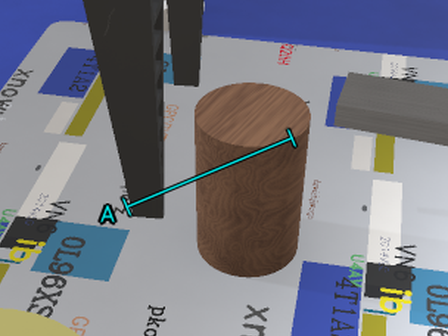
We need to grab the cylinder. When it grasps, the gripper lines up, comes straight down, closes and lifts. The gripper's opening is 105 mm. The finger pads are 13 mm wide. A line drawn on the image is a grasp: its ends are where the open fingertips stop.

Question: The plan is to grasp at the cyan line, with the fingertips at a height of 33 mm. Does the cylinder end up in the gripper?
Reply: No
